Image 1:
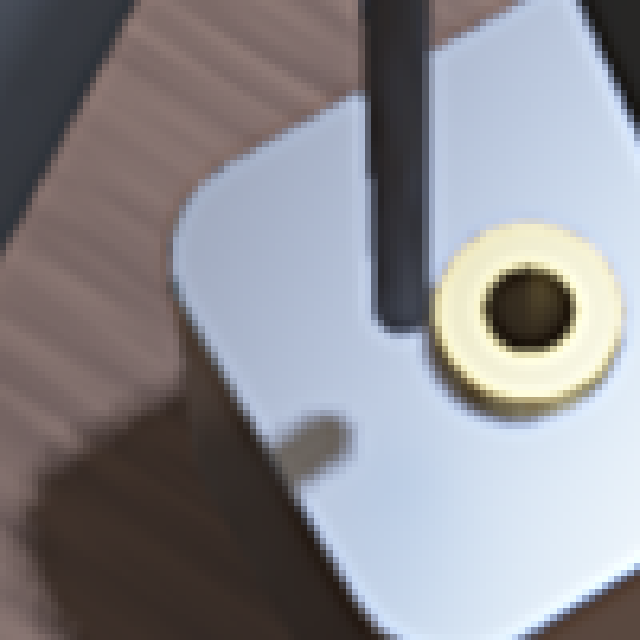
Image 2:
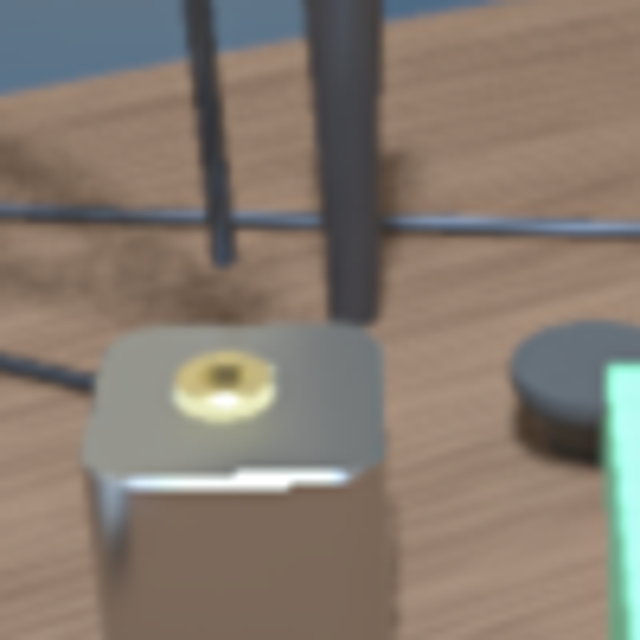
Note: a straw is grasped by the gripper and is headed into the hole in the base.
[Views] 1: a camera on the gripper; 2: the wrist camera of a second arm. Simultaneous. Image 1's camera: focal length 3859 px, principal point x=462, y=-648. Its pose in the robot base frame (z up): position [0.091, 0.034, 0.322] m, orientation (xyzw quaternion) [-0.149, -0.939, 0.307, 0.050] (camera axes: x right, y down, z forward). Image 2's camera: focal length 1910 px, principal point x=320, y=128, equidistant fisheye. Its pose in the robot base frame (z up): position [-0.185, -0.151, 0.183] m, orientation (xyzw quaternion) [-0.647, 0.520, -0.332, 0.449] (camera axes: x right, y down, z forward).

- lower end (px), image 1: x=402, y=307
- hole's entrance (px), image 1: x=529, y=309
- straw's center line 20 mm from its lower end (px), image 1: x=399, y=204
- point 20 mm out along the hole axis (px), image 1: x=534, y=200
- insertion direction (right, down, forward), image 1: [0.00, 0.59, 0.81]
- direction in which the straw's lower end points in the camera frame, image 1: [-0.01, 0.55, 0.83]
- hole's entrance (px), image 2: x=223, y=375
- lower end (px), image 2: x=224, y=262
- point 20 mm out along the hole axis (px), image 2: x=215, y=254
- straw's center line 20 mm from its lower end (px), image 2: x=211, y=139
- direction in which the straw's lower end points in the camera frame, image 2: [0.08, 0.93, 0.36]
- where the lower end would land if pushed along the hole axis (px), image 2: x=230, y=340
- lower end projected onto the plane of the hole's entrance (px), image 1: x=403, y=377

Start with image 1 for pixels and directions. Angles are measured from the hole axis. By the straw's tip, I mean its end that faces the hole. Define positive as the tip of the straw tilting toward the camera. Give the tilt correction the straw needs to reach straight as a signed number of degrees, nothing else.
3

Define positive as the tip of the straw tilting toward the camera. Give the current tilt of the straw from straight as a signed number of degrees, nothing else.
-3

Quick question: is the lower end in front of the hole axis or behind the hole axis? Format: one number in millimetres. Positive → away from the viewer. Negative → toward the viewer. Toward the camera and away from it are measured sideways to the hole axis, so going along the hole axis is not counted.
-5.4

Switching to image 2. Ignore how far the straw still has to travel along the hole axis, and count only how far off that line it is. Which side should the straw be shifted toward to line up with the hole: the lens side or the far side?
the lens side
